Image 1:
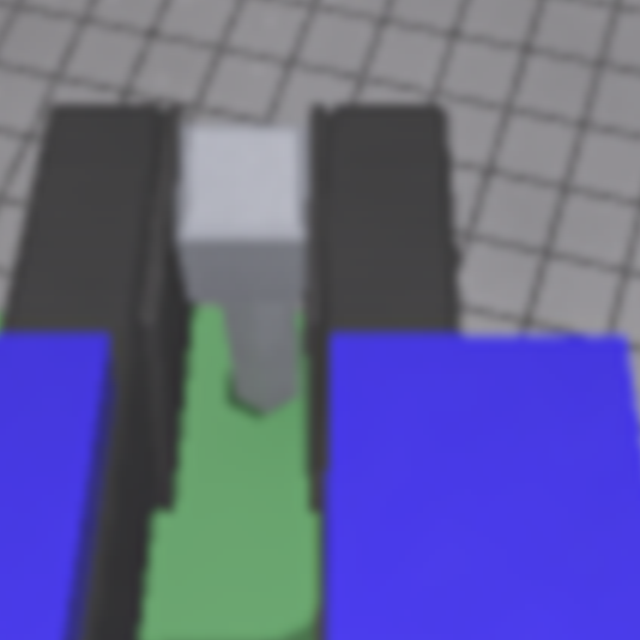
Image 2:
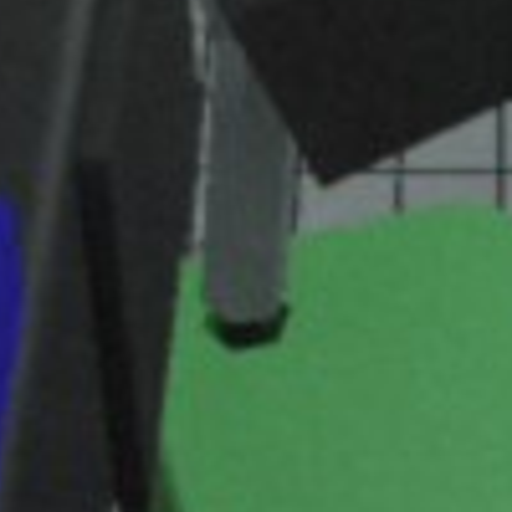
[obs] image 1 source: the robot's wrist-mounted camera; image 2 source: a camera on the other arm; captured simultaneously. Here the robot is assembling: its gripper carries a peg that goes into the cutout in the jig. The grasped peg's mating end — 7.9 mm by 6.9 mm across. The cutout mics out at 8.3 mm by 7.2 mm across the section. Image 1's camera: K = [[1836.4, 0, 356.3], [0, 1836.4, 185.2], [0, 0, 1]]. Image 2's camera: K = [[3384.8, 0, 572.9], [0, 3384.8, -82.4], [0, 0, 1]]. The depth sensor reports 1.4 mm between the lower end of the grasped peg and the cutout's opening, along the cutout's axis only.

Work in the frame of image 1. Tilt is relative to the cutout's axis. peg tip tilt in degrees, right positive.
-2
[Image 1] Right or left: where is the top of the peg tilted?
right
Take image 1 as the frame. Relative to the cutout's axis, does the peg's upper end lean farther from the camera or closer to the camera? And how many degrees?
7° closer
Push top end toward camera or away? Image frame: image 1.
away
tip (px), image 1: (268, 380)
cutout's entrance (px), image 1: (258, 386)
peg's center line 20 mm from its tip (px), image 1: (259, 310)
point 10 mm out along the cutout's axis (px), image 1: (248, 344)
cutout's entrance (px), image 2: (246, 317)
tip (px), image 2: (243, 297)
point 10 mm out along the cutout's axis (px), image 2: (242, 243)
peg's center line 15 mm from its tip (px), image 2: (251, 172)
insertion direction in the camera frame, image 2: [-0.03, 0.73, 0.68]
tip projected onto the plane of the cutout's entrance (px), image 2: (243, 307)
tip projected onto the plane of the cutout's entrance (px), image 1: (269, 386)
